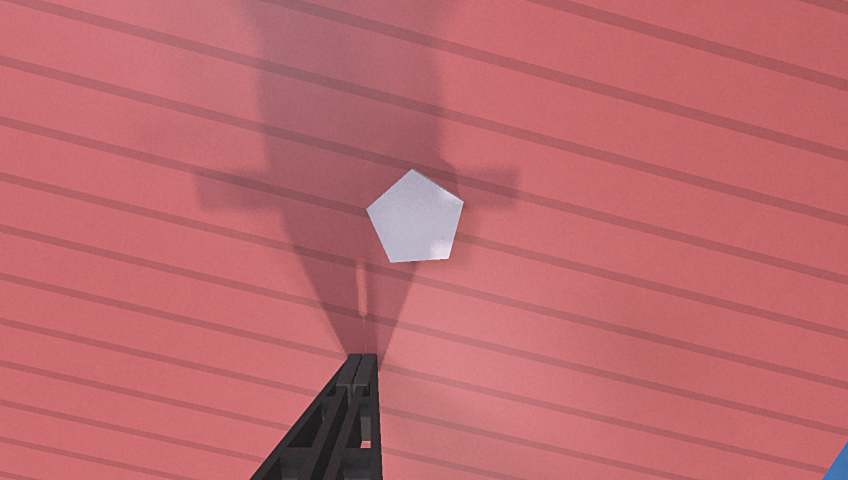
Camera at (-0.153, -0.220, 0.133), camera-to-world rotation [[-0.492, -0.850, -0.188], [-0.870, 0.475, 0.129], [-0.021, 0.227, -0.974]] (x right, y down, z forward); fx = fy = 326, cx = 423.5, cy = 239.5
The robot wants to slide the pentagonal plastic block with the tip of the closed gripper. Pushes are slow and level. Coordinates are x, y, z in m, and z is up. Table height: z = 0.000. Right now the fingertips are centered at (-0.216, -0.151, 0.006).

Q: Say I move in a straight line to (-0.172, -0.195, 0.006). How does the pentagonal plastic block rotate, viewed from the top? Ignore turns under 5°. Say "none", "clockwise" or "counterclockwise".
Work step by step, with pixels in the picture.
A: The push goes from (363, 369) to (397, 239).
In the picture, it goes mostly up.
The center of mass is at (416, 217).
The push's line passes left of the center of mass.
Pushing up, left of the center of mass, turns it clockwise.
Answer: clockwise

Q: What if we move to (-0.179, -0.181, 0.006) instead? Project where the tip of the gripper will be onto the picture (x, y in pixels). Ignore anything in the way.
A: (377, 269)

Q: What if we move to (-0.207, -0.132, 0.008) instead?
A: (316, 375)
